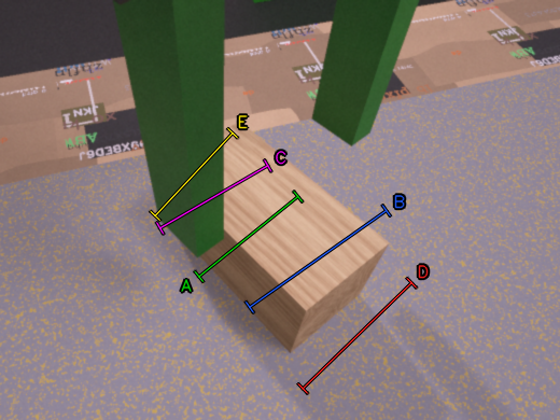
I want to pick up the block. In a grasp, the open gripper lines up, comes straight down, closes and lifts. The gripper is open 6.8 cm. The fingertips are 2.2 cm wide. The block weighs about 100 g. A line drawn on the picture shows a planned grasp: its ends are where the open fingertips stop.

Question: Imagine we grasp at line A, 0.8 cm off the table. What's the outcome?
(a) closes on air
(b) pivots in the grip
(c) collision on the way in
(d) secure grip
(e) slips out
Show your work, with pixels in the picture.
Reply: Open fingertips: [199, 276] and [298, 196]
Way in: clear.
The fingers overlap it by 3.5 cm from their tips.
Width at the pads: 4.6 cm
Once gripped, the pads press on it head-on.
Weight: about 100 g
Center of mass: [264, 232], 0.9 cm horizontally from the middle of where it's gripped
The pads can hold that.
Answer: d
